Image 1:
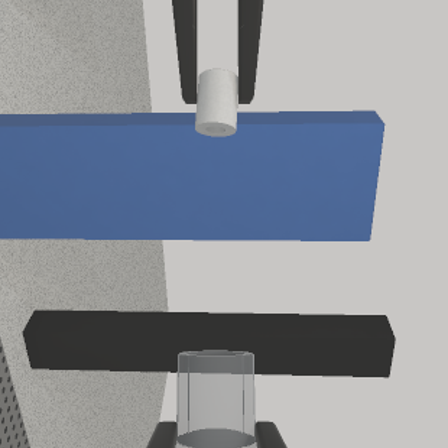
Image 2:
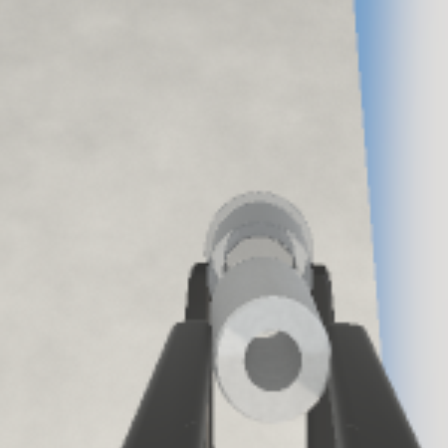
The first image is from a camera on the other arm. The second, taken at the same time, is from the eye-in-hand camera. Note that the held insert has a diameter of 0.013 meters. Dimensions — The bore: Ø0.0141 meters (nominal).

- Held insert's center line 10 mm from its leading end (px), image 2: (267, 336)
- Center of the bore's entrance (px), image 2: (259, 277)
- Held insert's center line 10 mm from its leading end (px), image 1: (217, 100)
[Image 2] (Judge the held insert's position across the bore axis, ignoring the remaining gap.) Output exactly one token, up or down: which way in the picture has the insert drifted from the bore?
up
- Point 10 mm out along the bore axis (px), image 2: (259, 292)
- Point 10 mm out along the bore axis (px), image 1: (215, 312)
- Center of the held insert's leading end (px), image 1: (215, 129)
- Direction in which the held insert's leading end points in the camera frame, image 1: [-0.06, 0.96, -0.27]
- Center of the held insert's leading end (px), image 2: (261, 311)
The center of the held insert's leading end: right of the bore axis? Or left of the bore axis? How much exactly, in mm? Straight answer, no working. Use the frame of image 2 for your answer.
0.2 mm right
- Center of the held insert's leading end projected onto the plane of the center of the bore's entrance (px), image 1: (216, 349)
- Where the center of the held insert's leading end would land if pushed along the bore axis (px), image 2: (260, 208)
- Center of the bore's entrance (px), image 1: (215, 353)
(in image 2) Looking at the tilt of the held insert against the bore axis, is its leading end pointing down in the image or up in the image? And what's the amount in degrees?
0.2° up
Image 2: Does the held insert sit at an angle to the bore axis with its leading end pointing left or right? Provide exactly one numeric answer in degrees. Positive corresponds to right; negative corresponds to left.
-3.6
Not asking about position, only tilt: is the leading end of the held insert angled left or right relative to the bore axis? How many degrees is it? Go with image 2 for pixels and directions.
3.6° left
